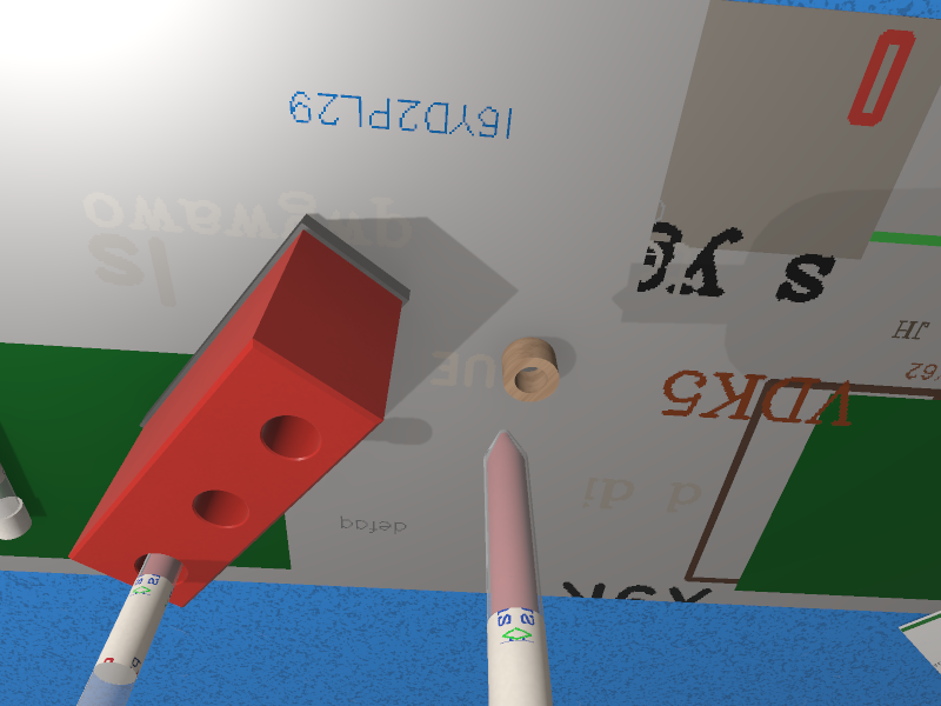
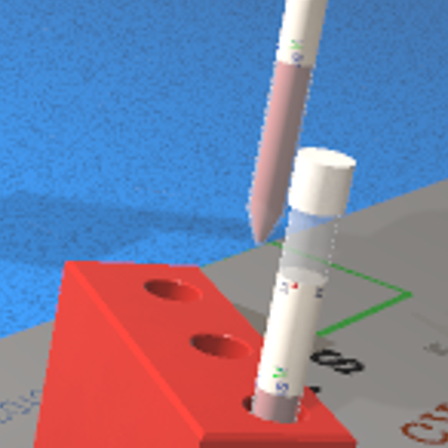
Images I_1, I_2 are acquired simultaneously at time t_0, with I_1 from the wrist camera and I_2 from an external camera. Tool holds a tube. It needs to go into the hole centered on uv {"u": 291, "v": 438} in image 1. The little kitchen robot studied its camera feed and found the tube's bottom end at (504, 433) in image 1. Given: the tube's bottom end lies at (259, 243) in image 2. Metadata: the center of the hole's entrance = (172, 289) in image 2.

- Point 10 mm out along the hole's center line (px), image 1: (279, 474)
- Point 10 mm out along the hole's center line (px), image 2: (181, 244)
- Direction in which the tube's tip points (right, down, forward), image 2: [-0.18, 0.94, 0.28]
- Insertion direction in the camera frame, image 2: [-0.18, 0.94, 0.28]
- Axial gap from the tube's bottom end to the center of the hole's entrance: 0 mm
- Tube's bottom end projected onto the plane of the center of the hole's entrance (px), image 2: (259, 244)
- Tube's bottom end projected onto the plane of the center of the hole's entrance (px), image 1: (504, 432)

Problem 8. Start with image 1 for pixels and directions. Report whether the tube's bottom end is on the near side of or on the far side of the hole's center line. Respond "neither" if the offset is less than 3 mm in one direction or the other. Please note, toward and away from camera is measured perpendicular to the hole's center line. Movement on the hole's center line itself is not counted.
Near side

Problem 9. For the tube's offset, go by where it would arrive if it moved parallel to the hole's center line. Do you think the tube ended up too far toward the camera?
Yes
